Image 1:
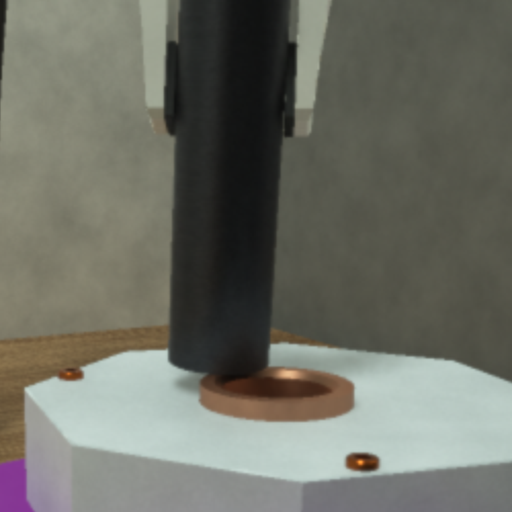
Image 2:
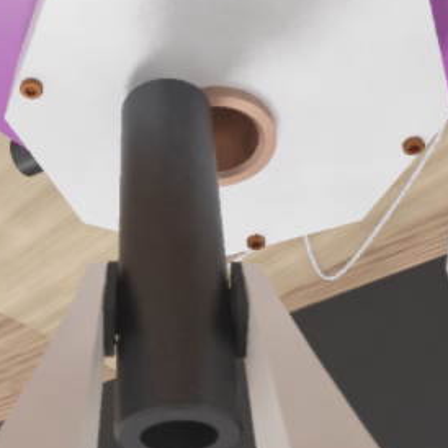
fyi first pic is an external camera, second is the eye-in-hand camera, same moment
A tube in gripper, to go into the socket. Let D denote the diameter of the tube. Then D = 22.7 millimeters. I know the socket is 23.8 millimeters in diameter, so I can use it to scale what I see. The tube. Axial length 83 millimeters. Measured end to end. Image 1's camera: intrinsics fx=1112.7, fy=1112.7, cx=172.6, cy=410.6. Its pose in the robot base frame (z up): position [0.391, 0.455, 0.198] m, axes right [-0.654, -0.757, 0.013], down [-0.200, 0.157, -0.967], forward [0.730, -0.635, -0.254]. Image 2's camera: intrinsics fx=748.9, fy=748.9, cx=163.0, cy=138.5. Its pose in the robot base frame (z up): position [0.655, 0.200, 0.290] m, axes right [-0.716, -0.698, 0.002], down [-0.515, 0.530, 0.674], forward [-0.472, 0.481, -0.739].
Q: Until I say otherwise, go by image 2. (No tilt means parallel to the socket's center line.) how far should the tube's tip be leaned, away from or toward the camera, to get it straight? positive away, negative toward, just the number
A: +3.3°

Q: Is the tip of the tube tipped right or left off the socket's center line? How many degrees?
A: 1.2 degrees left

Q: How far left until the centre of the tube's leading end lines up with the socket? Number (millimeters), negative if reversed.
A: -12

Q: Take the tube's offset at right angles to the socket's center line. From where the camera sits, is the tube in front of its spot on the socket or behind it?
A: in front

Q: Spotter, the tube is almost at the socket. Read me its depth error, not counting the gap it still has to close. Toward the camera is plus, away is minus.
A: +13 mm
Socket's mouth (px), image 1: (276, 383)
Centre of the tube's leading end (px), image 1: (218, 361)
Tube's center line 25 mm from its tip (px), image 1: (223, 250)
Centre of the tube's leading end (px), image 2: (166, 112)
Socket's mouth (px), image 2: (215, 144)
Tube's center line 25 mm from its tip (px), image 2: (169, 187)
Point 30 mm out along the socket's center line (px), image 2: (221, 230)
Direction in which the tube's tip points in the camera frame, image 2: [-0.03, -0.71, 0.70]
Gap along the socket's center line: 2 mm
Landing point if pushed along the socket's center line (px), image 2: (166, 107)
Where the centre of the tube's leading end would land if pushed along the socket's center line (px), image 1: (218, 368)

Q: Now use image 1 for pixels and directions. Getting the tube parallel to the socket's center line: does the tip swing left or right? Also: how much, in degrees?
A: 1.3 degrees right

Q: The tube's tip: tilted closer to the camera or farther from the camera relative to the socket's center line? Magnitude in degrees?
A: 3.3 degrees farther

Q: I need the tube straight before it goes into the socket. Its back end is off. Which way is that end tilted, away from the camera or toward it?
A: Toward the camera.
